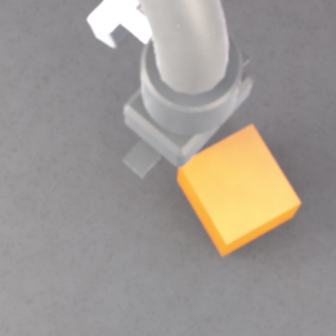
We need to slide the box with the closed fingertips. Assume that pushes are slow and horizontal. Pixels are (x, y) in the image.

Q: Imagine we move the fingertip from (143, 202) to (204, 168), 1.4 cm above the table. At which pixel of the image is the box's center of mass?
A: (237, 191)

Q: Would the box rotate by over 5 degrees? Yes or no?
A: Yes
